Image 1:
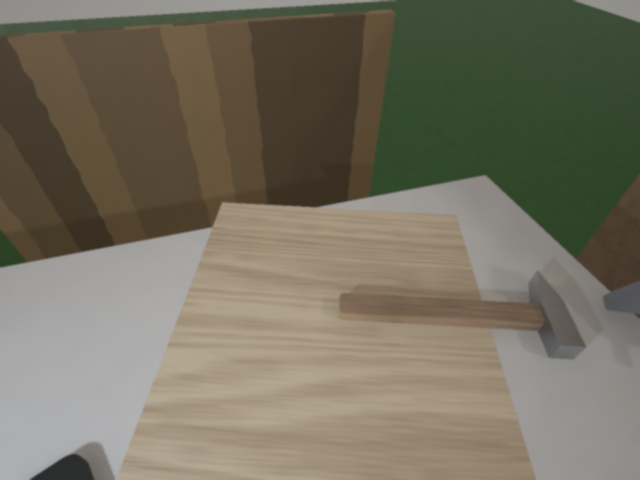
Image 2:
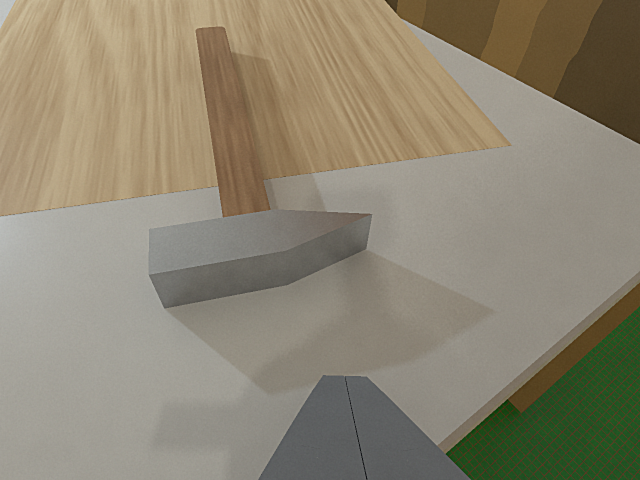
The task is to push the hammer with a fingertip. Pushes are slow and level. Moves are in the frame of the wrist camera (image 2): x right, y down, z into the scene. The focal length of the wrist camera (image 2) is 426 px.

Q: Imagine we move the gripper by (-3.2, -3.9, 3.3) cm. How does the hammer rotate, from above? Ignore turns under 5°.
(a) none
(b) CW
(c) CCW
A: a

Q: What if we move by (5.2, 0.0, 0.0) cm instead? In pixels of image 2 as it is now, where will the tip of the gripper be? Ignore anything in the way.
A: (517, 382)

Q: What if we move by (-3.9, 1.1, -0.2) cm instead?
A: (211, 421)
